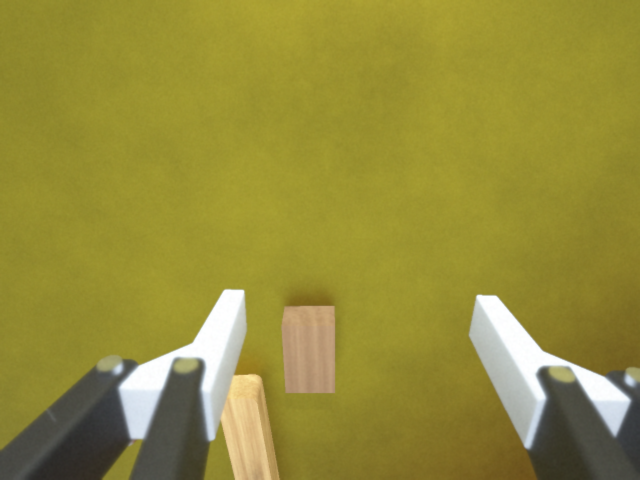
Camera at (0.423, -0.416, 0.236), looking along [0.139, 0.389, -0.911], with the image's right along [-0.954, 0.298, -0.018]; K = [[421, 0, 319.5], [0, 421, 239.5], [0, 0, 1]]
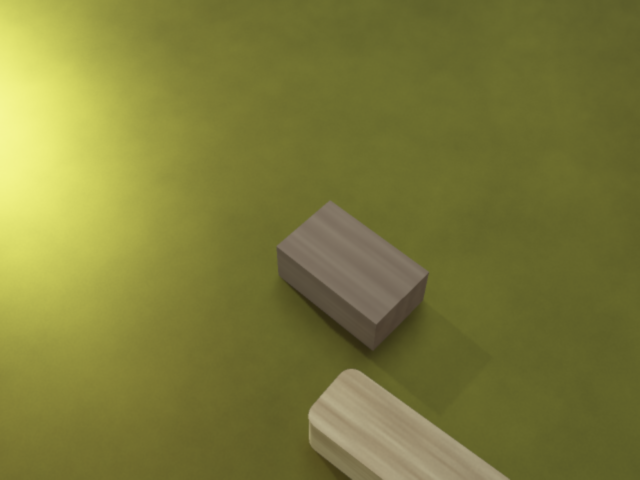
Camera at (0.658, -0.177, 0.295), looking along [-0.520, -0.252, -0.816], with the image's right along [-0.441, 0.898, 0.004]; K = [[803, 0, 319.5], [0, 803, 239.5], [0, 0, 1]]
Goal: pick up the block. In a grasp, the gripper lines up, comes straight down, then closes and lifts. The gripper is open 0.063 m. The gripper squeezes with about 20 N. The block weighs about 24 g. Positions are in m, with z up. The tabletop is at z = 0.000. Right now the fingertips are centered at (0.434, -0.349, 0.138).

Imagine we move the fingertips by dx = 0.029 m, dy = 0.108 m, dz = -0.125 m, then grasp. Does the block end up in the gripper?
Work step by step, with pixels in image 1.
Open fingertips: (298, 346) and (394, 348)
Their height above the table: 0.013 m
Way in: a finger hits the block at (288, 346).
Answer: No
